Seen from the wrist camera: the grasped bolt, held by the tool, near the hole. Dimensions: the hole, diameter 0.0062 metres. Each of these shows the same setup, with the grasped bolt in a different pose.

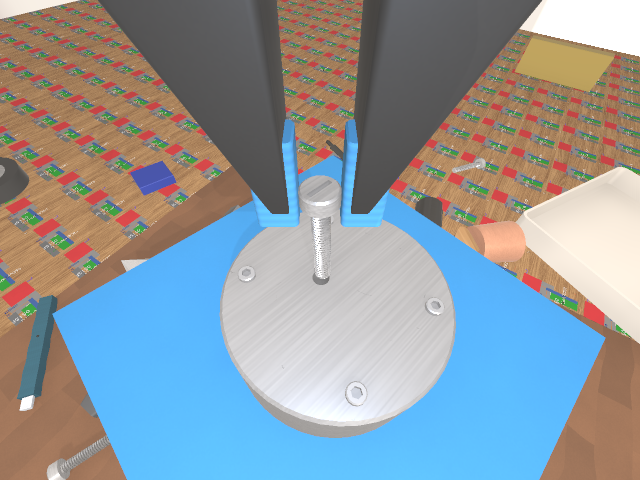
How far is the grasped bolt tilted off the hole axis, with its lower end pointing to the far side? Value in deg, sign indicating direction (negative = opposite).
0

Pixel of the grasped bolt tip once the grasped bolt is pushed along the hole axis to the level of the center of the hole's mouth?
(322, 274)

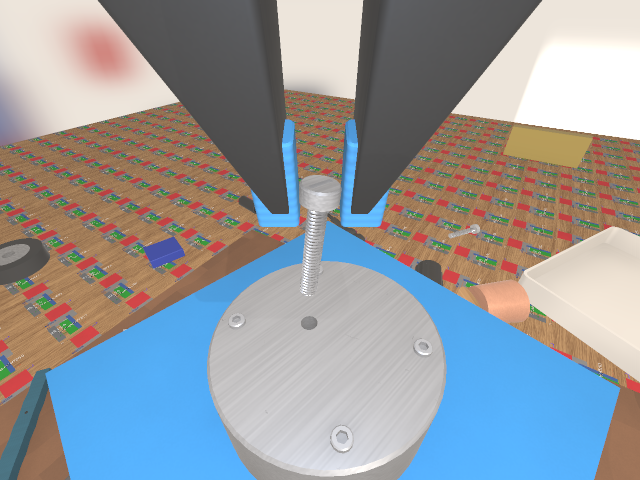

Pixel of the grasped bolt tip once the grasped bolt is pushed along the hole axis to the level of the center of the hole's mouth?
(309, 320)

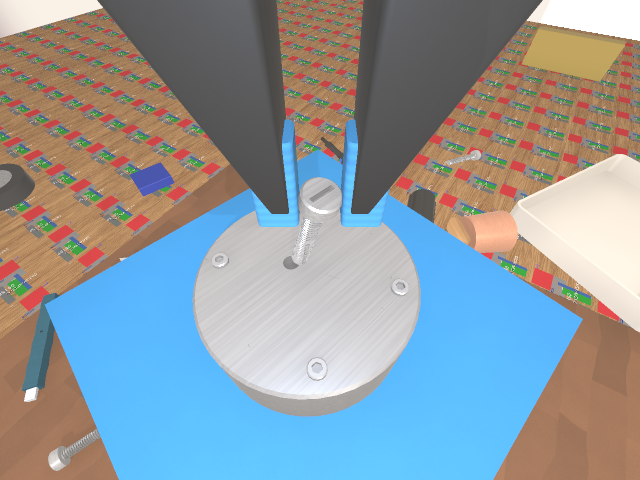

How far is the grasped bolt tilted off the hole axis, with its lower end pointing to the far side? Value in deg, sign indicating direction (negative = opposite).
12

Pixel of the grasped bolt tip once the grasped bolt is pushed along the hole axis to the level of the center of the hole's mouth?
(299, 262)

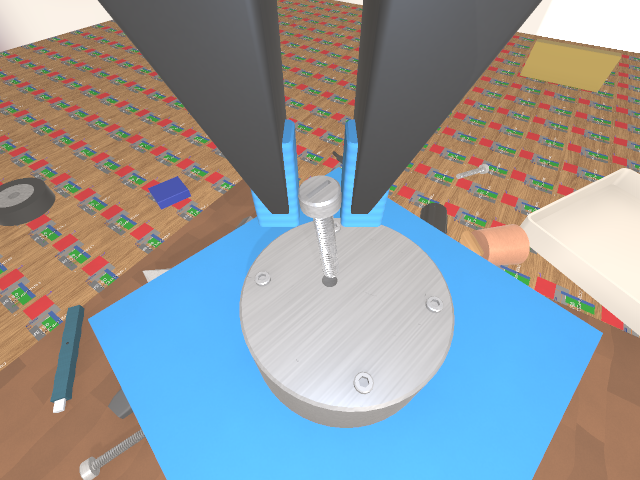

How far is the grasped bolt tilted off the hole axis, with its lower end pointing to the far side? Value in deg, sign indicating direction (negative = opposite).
3

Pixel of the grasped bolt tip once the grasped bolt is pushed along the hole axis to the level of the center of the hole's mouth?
(330, 288)

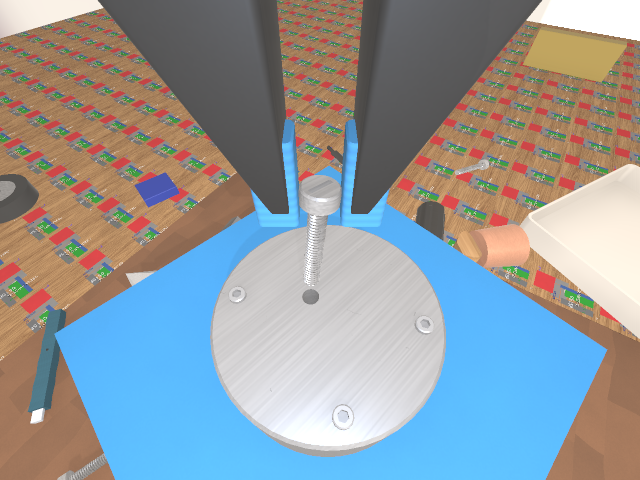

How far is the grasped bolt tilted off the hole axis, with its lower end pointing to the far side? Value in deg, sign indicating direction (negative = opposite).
-5

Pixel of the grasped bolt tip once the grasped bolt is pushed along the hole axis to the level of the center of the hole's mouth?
(311, 288)

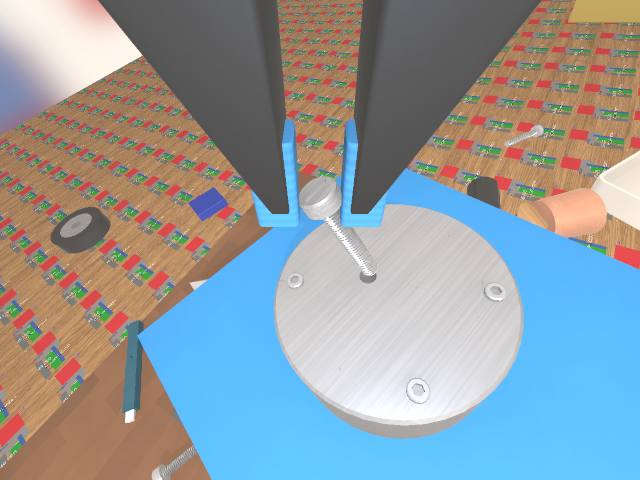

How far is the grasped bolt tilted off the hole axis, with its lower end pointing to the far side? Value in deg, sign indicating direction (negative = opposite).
-1

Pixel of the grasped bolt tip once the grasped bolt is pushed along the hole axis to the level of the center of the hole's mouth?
(371, 274)

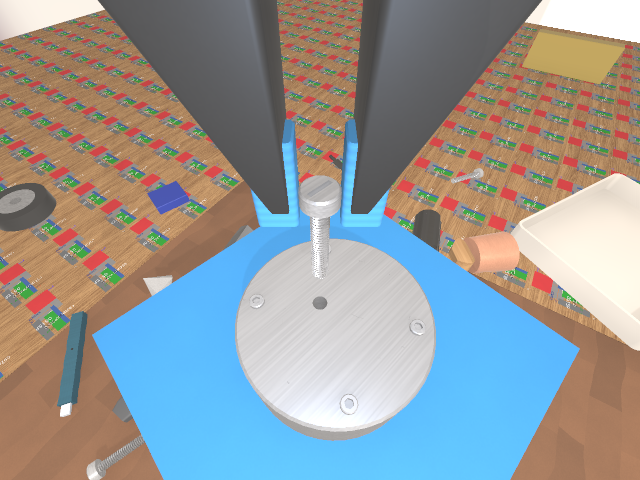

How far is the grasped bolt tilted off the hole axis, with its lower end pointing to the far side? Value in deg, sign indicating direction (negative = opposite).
0

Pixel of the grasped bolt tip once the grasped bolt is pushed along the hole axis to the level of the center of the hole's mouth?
(319, 302)

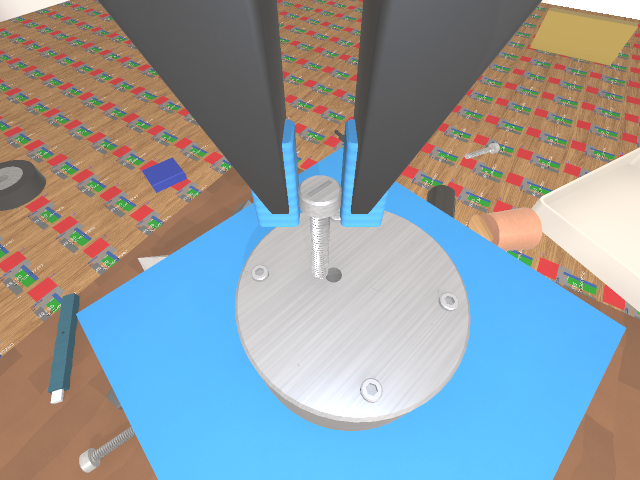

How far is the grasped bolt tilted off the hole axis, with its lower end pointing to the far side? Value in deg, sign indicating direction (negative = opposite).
-2

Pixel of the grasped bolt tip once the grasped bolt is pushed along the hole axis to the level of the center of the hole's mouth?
(320, 274)
